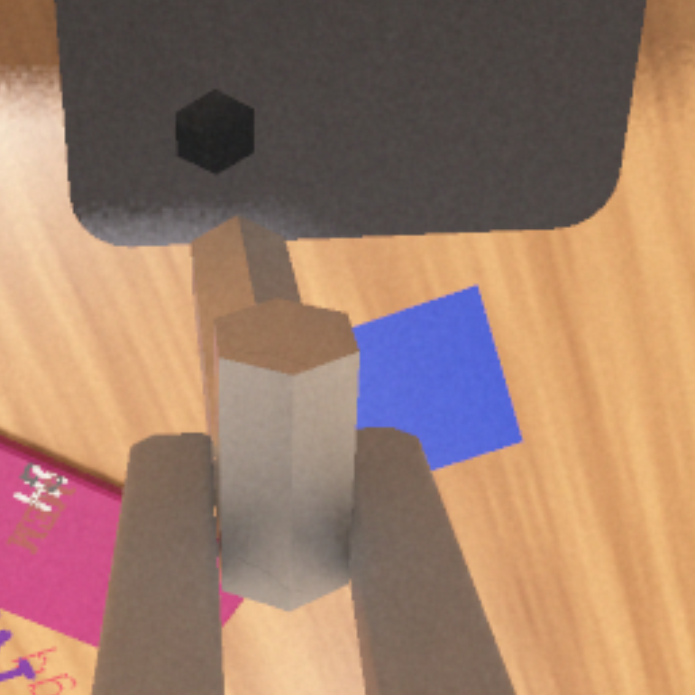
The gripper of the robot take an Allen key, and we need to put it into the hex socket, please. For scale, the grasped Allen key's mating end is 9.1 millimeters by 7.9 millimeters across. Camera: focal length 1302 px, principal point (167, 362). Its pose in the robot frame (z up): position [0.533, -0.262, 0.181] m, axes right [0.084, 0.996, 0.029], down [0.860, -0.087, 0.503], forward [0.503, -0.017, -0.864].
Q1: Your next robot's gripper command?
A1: It's lined up and straight, so push it straight in.
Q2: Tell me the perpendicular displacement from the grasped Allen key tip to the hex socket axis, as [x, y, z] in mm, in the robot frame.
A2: [0.0, 0.0, 0.0]
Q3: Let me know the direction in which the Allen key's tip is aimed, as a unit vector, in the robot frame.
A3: [0.00, 0.00, -1.00]
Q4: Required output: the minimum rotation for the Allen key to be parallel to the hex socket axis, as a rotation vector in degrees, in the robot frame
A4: [0, 0, 0]
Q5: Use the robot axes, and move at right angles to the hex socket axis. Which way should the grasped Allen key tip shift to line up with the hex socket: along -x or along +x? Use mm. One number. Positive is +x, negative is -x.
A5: 0.0
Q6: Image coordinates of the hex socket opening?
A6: (215, 132)
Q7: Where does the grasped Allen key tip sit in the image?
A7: (237, 261)
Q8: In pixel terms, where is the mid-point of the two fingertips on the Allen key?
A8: (272, 450)
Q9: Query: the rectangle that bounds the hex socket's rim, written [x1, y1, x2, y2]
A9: [175, 91, 254, 172]
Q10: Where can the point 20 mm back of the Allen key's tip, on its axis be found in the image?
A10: (259, 382)
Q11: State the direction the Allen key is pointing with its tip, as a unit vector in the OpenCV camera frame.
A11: [-0.03, -0.50, 0.86]
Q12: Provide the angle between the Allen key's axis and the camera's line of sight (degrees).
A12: 26
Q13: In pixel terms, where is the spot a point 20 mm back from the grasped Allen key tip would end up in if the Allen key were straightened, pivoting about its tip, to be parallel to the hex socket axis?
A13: (258, 382)
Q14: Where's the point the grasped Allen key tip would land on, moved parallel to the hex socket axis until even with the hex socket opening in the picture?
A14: (215, 132)
